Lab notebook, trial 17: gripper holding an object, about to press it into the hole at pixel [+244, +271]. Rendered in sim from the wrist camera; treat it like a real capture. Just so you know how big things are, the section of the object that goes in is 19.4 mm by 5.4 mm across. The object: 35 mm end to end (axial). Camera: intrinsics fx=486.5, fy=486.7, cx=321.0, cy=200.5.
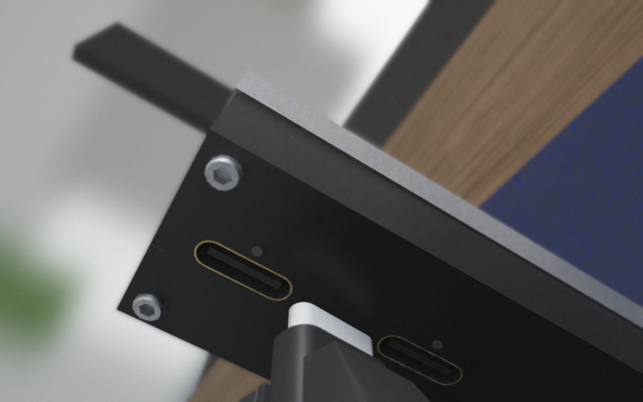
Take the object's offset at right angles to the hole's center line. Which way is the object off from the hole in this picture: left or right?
right

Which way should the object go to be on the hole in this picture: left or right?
left

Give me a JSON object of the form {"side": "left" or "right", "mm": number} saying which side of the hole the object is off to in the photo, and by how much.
{"side": "right", "mm": 18.2}

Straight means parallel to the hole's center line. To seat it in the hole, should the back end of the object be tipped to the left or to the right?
left

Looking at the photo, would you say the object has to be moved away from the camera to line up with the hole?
No

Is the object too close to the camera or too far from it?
Too far

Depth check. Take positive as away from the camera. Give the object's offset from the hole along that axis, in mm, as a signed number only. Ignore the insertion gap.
+5.8

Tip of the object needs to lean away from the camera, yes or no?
Yes

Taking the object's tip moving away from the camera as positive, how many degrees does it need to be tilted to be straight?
10°

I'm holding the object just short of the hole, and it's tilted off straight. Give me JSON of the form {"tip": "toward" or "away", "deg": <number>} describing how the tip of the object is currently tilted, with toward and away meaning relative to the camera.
{"tip": "toward", "deg": 10}

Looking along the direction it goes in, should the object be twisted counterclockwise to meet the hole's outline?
Yes.

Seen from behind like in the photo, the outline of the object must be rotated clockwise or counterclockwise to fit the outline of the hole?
counterclockwise

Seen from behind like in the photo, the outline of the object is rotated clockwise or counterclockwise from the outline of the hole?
clockwise
